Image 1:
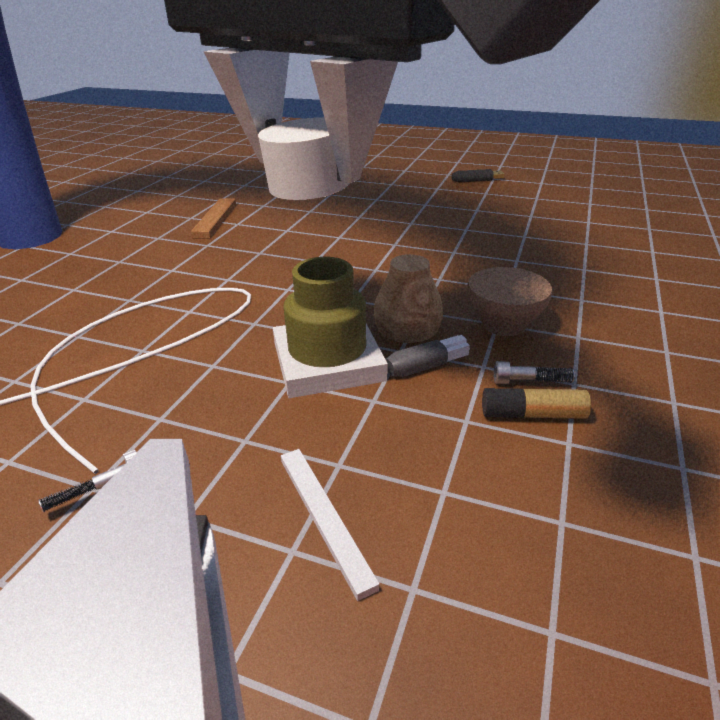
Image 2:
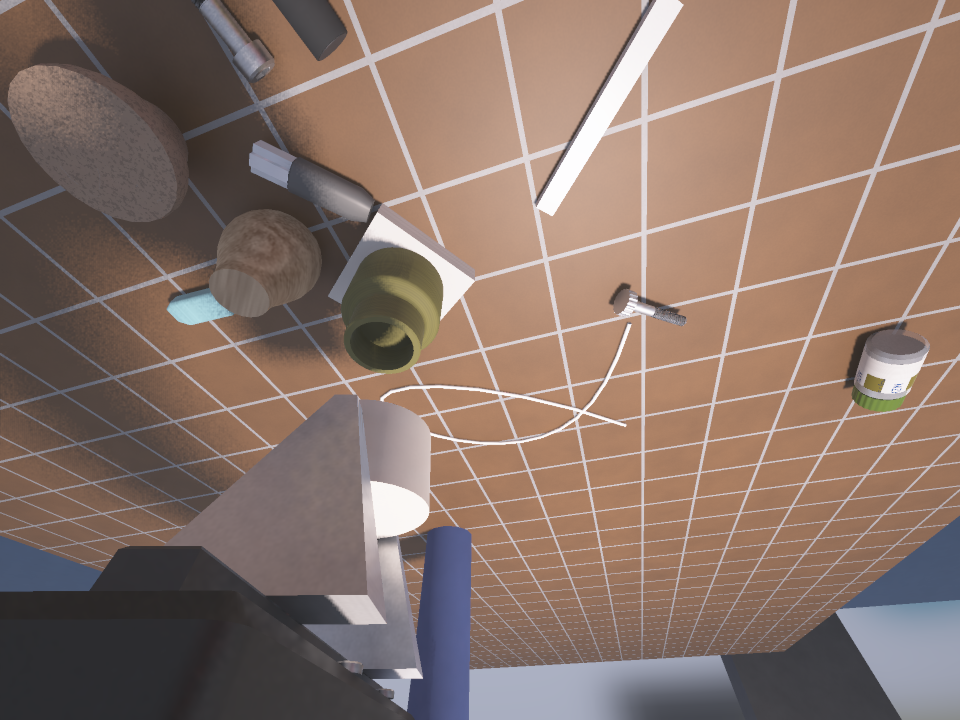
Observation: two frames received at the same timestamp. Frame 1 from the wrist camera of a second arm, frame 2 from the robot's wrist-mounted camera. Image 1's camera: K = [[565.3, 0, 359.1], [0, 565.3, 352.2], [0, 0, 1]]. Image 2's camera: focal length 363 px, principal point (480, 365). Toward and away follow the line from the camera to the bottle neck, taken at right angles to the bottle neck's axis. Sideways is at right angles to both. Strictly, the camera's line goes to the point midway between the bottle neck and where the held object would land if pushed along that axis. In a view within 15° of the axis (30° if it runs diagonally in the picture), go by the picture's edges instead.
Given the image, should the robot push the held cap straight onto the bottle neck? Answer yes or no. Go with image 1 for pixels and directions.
No. Swing the held cap's tail end 5 degrees right, pivoting on its leading end. Shift the held cap 3.5 mm right and 3.9 mm farther from the camera. Then slide it straight on.
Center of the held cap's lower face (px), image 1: (310, 184)
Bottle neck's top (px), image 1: (322, 268)
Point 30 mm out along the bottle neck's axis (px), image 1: (319, 213)
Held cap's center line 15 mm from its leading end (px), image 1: (305, 152)
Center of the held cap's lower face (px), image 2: (371, 436)
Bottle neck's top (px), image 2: (382, 347)
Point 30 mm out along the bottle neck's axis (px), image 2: (365, 401)
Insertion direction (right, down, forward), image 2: [0.00, -0.67, 0.74]
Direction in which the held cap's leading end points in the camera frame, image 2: [-0.07, -0.71, 0.70]
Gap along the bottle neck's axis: 45.3 mm
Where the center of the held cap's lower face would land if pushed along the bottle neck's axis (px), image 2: (394, 347)
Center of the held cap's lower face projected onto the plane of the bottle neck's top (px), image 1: (316, 272)
